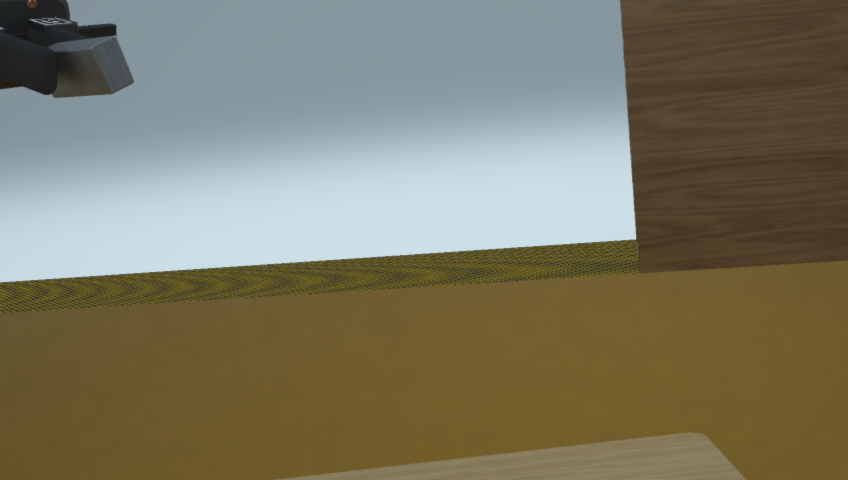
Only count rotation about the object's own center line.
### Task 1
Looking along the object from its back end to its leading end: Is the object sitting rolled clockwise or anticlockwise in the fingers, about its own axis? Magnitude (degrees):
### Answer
Clockwise, 16°
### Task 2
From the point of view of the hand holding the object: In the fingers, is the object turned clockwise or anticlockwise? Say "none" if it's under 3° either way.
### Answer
Clockwise
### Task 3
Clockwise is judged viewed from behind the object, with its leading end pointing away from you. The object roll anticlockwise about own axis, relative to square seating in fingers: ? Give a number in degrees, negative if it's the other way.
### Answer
-16
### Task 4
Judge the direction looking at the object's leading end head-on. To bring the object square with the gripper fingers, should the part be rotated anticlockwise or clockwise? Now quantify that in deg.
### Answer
Clockwise, 16°
